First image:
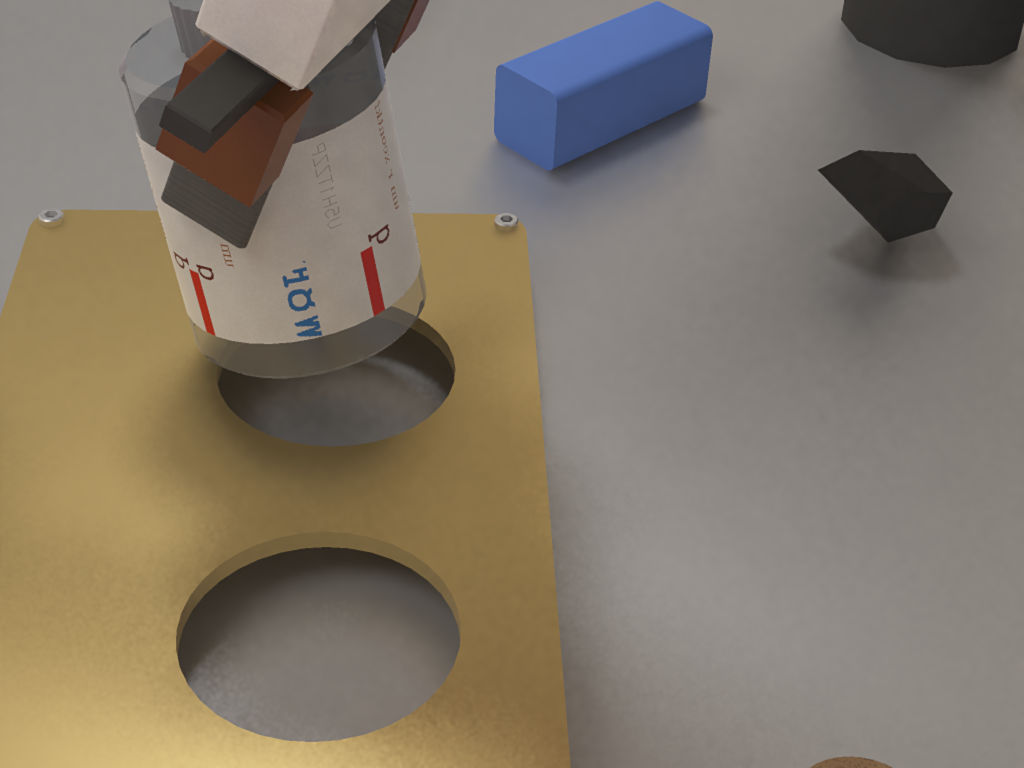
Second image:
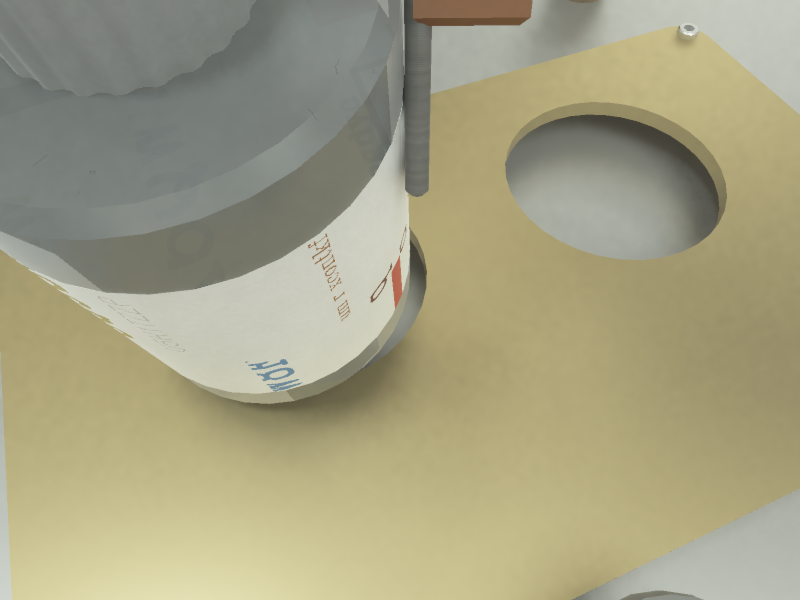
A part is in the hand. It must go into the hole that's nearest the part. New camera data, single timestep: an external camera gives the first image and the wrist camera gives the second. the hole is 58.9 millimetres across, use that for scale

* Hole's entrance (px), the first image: (336, 368)
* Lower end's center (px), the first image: (311, 316)
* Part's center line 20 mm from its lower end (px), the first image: (295, 246)
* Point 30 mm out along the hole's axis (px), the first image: (333, 269)
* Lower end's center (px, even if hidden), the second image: (279, 275)
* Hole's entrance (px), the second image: (306, 275)
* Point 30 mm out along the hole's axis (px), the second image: (284, 189)
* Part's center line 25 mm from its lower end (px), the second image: (249, 218)
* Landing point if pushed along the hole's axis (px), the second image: (288, 303)
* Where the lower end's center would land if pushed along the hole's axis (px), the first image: (313, 352)
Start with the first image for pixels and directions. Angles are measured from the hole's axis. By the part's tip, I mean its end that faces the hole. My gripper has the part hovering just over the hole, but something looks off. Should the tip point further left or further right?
Further left.
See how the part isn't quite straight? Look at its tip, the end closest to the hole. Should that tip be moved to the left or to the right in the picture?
Left
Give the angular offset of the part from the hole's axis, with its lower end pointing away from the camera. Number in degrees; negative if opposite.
-6
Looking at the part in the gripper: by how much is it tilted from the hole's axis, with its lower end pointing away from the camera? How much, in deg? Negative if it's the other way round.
-6
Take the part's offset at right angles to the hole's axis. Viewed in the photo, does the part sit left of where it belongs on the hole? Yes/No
Yes
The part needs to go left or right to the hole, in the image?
Right
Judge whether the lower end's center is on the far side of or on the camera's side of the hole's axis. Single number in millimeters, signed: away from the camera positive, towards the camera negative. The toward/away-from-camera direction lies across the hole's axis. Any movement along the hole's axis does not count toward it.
7
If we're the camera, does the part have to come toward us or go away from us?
toward us
